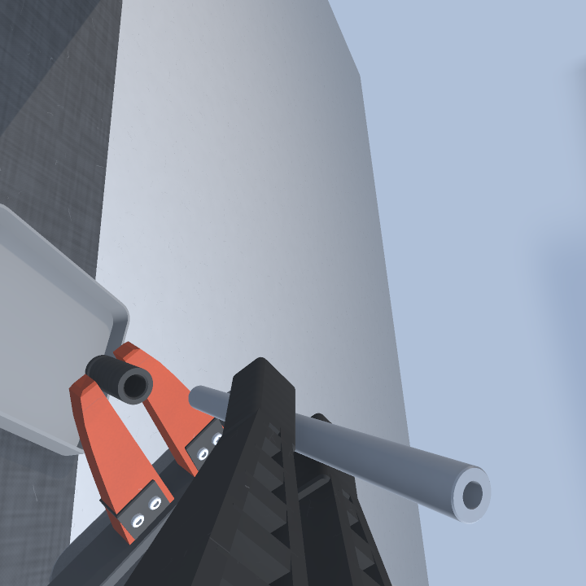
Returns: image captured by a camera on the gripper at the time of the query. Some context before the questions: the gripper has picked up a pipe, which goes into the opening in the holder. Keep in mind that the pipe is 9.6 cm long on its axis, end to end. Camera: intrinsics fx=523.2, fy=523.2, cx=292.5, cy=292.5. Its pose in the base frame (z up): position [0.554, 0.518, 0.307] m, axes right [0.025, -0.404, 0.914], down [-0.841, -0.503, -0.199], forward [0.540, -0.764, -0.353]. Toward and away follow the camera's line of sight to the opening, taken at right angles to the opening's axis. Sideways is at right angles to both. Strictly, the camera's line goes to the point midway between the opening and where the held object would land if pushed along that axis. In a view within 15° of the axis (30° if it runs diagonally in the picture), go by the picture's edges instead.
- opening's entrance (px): (135, 386)
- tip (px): (199, 397)
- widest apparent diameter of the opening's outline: 24 px
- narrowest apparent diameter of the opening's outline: 21 px
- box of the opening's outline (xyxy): [124, 374, 146, 397]
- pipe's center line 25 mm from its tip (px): (235, 410)
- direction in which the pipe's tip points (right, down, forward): [-0.48, 0.06, 0.87]
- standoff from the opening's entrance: 19.7 mm
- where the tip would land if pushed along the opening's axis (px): (165, 384)
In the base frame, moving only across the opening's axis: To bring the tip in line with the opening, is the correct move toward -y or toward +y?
+y
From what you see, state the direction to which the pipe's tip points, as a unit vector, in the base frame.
[0.41, -0.50, -0.76]
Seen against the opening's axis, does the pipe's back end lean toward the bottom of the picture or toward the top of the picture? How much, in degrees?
0 degrees
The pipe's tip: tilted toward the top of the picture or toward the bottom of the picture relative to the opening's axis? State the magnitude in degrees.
0 degrees
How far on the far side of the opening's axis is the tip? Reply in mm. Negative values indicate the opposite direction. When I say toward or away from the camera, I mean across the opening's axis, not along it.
8.8
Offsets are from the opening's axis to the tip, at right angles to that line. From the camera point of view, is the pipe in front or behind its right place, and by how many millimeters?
Behind, 8.8 mm
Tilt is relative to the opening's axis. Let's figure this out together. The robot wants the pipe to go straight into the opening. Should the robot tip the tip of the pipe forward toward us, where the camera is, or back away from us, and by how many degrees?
Forward toward us, 13 degrees.
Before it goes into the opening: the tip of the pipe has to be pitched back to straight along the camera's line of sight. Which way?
Toward the lens
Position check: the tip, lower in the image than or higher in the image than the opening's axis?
higher
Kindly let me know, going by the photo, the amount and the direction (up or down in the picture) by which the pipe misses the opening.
Up, 3.9 mm
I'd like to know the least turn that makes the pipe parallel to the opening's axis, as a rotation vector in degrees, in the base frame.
[12, 1, 6]
